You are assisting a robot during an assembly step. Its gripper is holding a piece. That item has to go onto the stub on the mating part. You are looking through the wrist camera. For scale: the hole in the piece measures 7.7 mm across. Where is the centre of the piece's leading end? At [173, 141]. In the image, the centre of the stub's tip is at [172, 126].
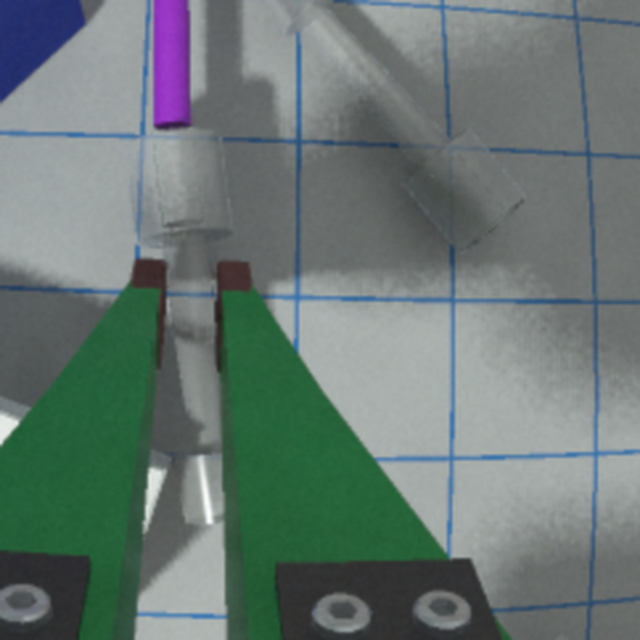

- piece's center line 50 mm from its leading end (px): [204, 407]
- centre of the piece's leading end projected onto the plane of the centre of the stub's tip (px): [173, 127]
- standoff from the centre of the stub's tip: 2.9 mm
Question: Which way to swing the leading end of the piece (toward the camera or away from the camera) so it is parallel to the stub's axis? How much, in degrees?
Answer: 0°
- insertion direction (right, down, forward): [-0.01, -0.98, 0.20]
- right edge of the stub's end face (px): [191, 126]
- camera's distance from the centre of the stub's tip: 18.0 cm
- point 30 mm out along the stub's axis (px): [174, 284]
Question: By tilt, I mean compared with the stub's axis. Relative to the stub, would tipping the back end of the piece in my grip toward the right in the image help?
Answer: No
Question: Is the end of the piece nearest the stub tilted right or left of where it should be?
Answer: left
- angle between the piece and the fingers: 62°
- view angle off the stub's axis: 74°
